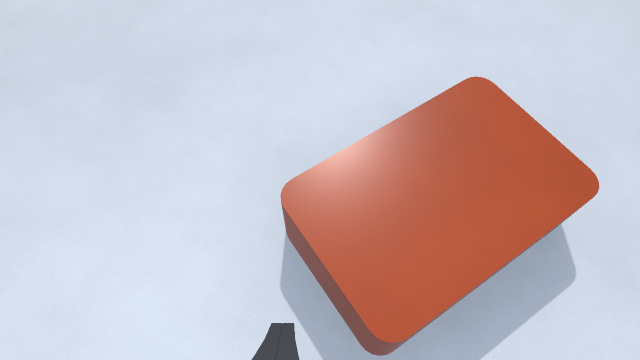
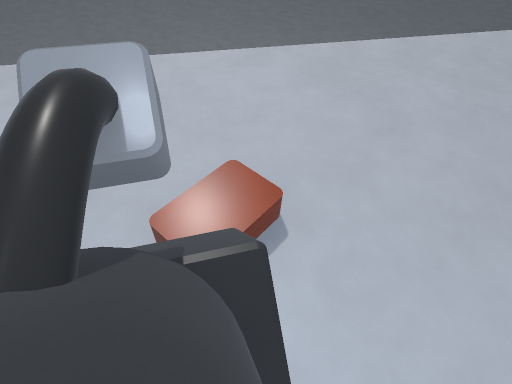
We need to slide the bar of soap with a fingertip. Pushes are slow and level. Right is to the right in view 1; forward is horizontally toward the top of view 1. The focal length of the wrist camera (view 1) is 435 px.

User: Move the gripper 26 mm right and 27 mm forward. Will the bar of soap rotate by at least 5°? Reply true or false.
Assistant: false

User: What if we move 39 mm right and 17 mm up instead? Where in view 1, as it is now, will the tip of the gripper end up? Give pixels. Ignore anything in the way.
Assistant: [431, 325]

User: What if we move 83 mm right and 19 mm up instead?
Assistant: [611, 323]
